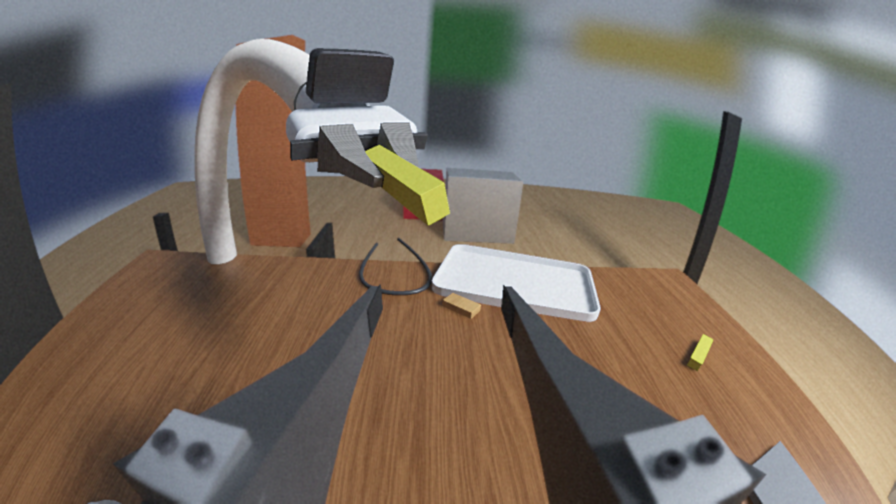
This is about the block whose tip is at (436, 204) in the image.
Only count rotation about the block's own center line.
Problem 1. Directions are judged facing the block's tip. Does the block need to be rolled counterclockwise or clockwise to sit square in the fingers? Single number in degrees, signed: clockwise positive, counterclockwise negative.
+21
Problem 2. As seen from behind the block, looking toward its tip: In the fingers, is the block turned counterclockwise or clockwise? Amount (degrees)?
clockwise, 21°
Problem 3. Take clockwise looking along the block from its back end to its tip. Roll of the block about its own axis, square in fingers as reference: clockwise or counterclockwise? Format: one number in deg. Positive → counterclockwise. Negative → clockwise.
-21
